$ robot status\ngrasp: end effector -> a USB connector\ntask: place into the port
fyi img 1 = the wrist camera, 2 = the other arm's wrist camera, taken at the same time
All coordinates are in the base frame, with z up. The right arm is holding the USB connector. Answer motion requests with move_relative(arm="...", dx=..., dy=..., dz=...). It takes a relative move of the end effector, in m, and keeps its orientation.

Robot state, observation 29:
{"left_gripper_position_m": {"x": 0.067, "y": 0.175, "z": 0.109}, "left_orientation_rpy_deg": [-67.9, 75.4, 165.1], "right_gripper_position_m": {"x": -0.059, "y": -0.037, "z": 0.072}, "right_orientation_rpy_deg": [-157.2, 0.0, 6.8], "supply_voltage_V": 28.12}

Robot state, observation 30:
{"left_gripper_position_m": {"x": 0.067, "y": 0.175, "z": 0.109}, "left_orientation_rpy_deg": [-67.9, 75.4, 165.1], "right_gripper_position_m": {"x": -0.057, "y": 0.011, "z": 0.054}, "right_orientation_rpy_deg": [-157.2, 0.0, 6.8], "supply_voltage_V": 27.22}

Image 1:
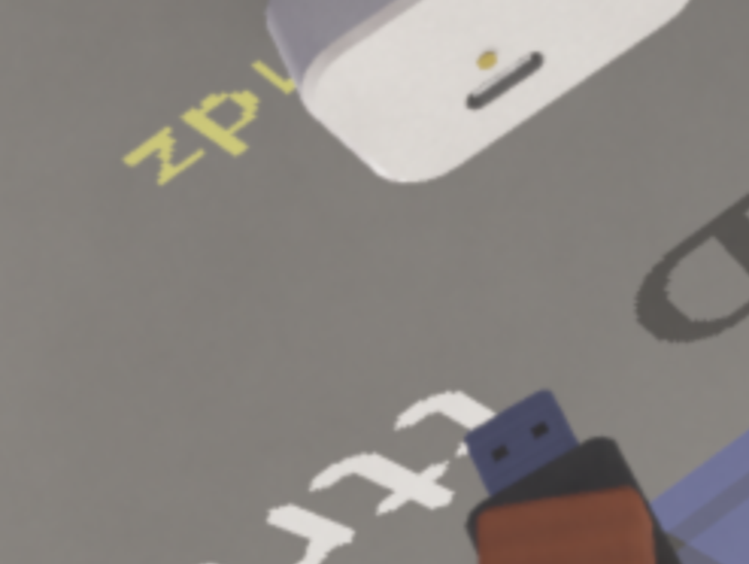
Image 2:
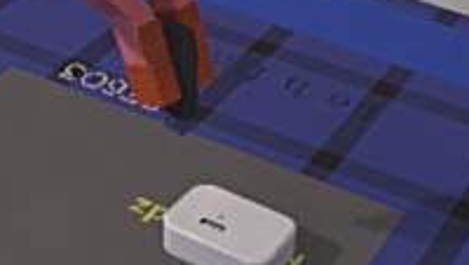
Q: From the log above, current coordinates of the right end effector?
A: {"x": -0.057, "y": 0.011, "z": 0.054}

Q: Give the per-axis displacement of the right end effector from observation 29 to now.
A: {"x": 0.002, "y": 0.048, "z": -0.018}

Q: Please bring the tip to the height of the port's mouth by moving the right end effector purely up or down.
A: move_relative(arm="right", dx=0.000, dy=0.000, dz=-0.029)

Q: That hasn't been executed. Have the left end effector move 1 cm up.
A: move_relative(arm="left", dx=0.000, dy=0.000, dz=0.010)

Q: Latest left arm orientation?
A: [-67.9, 75.4, 165.1]
